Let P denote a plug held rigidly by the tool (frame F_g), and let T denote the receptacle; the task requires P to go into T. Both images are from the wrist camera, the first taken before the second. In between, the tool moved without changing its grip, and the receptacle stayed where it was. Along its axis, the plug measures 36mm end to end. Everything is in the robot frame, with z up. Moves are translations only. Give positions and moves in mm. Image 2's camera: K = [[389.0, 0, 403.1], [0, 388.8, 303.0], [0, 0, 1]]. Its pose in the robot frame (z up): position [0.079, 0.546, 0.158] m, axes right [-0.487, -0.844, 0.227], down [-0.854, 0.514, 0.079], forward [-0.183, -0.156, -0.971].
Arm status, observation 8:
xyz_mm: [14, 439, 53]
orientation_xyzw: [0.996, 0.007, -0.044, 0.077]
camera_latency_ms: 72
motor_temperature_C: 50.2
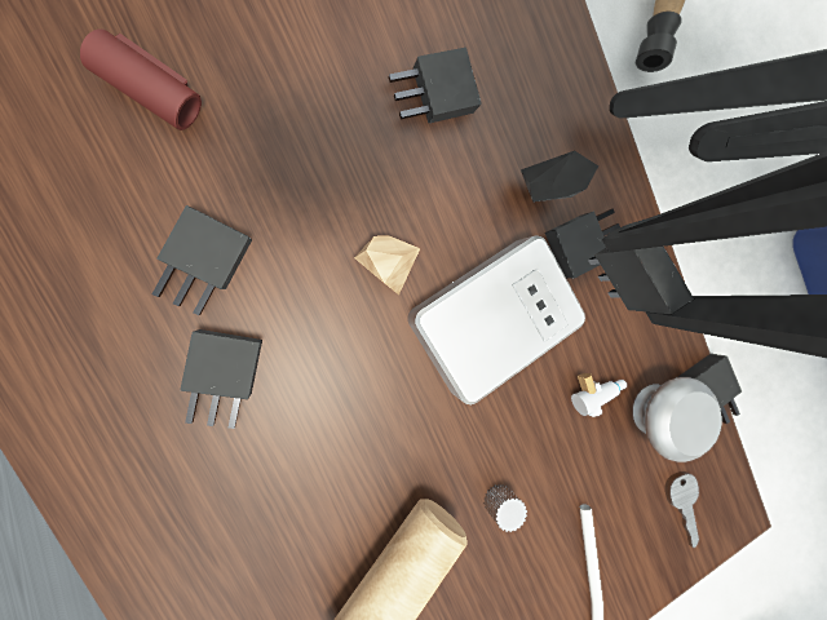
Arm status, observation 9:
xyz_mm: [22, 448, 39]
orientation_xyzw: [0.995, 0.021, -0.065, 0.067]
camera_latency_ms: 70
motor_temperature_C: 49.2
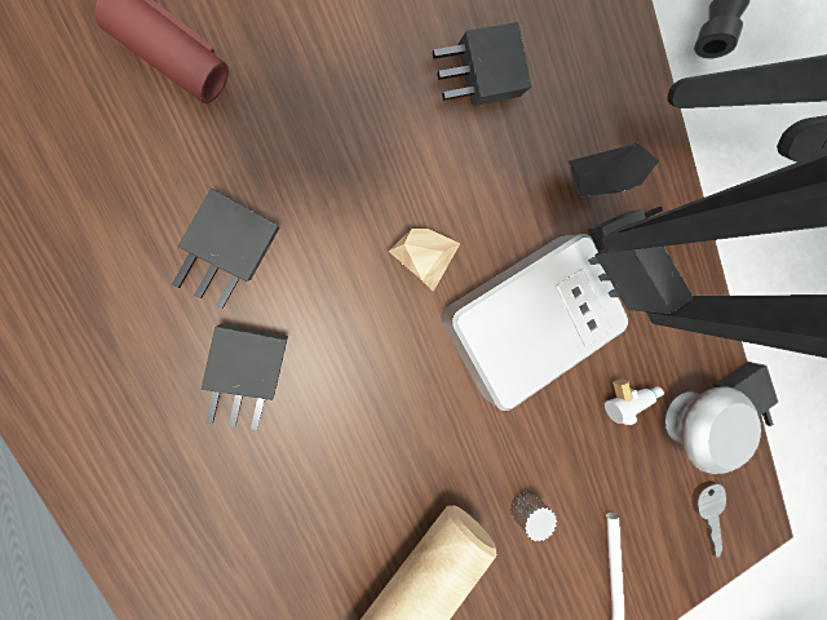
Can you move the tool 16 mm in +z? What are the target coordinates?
[22, 448, 55]
